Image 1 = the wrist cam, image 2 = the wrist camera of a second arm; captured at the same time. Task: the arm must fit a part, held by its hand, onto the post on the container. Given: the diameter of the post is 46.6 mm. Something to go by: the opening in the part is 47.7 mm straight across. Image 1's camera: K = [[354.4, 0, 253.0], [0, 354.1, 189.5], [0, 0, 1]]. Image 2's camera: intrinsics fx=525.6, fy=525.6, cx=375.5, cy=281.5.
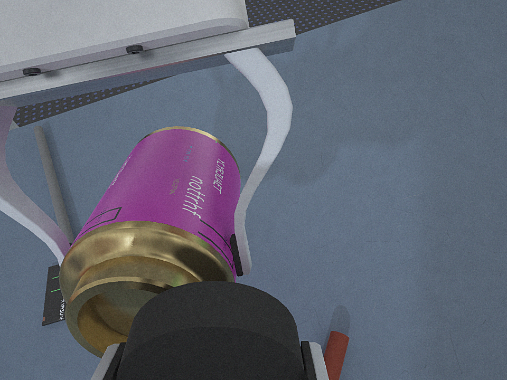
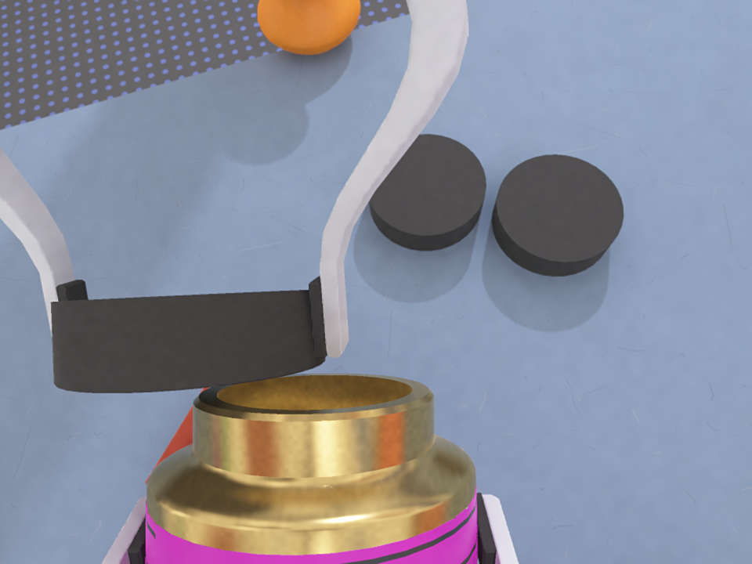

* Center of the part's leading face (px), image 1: x=215, y=339
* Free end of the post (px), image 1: x=138, y=329
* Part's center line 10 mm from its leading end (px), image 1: x=213, y=369
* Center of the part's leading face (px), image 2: x=200, y=368
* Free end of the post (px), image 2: x=316, y=389
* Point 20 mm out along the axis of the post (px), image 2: x=316, y=289
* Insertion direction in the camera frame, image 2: [0.01, 1.00, -0.03]
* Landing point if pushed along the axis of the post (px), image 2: x=200, y=385
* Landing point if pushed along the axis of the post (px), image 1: x=216, y=329

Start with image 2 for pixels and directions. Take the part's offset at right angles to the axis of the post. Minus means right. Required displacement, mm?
-23.1 mm

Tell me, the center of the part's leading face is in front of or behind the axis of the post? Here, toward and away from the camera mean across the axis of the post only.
Behind

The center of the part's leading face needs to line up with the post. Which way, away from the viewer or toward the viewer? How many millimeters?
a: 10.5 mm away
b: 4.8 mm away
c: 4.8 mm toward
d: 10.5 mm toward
d

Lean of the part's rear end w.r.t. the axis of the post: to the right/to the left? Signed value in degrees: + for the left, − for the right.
2

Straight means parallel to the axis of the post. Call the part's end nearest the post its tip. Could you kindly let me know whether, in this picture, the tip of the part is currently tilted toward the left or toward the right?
The tip is tilted toward the right.
